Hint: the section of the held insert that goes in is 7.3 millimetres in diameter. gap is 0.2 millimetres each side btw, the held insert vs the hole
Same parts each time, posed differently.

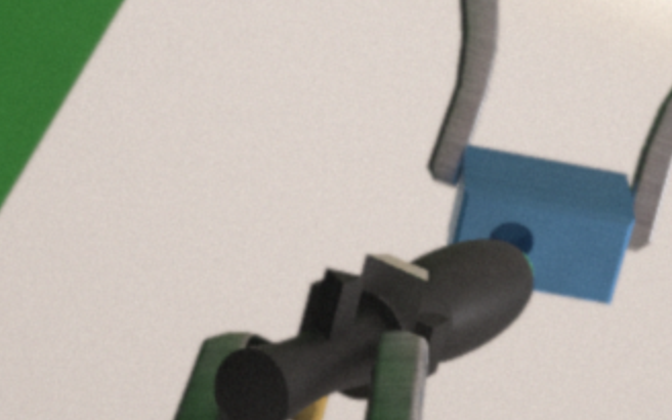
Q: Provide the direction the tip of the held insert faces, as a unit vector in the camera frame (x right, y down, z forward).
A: [0.41, 0.03, 0.91]

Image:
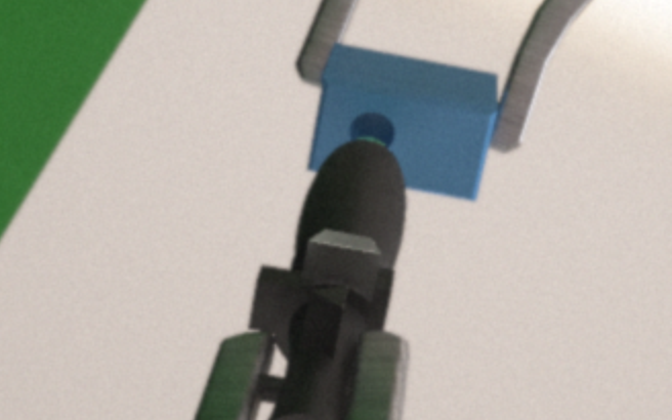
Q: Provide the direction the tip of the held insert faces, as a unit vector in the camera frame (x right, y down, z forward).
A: [-0.01, -0.32, 0.95]

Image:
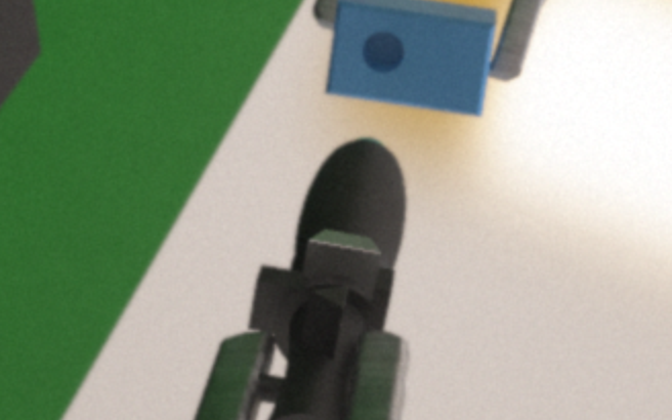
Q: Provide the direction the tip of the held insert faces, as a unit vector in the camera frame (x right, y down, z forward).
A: [-0.01, -0.32, 0.95]

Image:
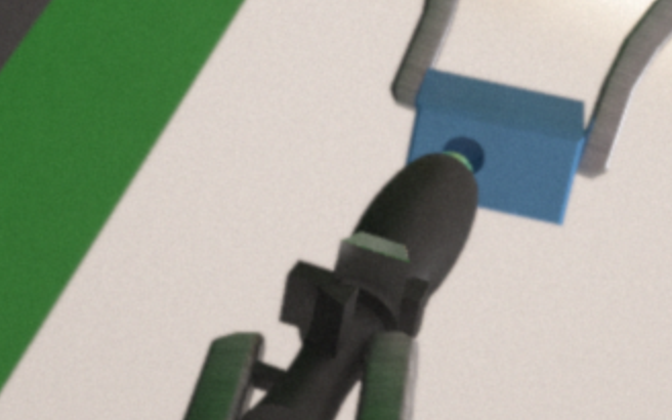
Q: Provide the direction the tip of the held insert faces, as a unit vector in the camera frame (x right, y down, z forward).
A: [0.22, -0.27, 0.94]

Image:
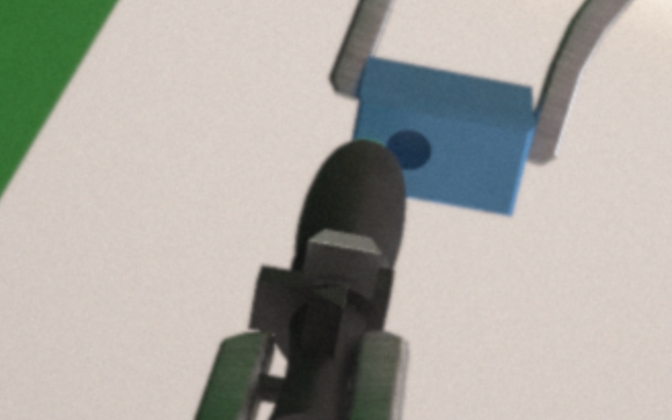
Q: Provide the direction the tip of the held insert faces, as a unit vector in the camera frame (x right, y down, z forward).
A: [-0.01, -0.32, 0.95]

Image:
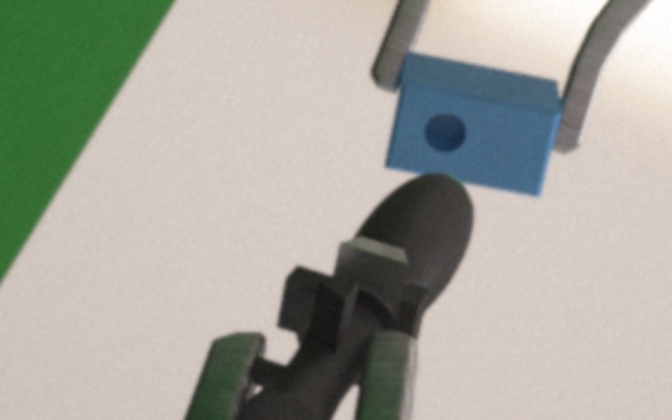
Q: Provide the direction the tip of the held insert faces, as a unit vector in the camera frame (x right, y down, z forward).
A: [0.21, -0.20, 0.96]

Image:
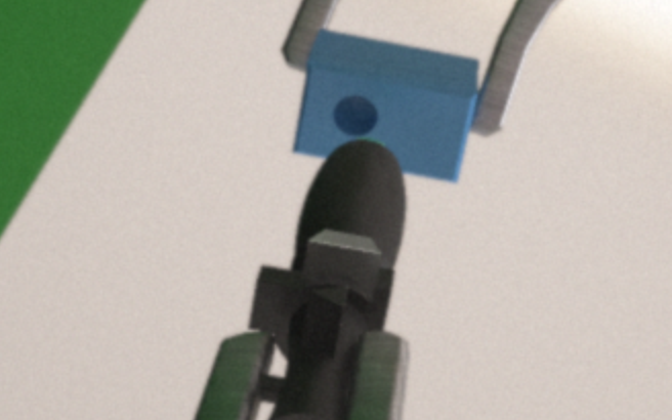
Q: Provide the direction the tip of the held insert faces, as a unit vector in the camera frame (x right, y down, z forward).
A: [-0.01, -0.32, 0.95]

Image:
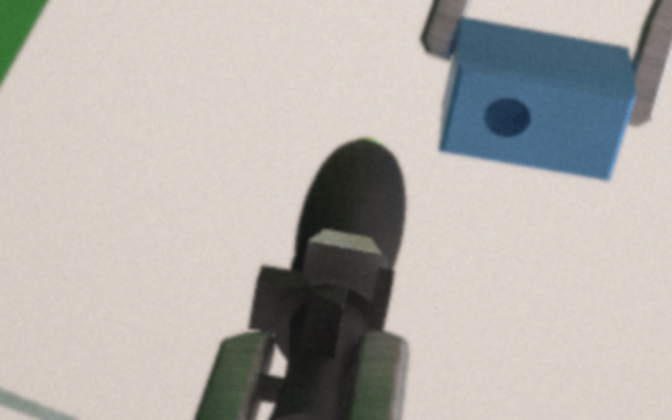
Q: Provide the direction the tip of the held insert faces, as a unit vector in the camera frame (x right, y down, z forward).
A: [-0.01, -0.32, 0.95]
